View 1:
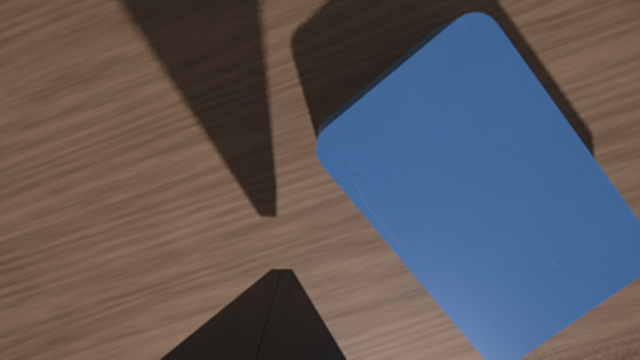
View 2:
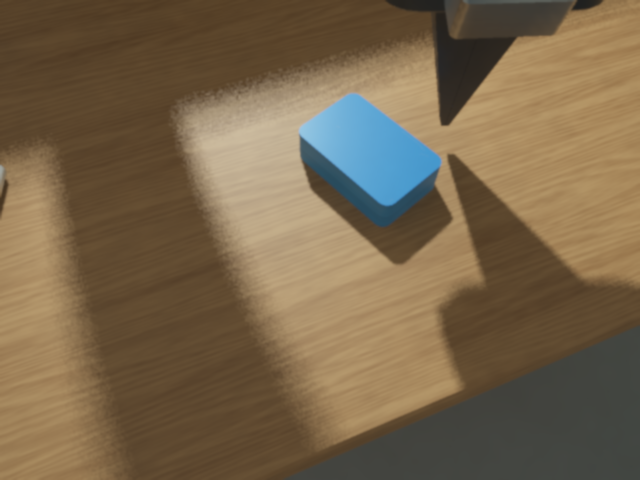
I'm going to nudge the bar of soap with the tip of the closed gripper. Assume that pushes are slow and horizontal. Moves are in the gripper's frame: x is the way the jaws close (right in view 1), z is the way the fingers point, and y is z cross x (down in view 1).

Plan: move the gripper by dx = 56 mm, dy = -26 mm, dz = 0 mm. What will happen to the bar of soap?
It slides along with almost no turn.
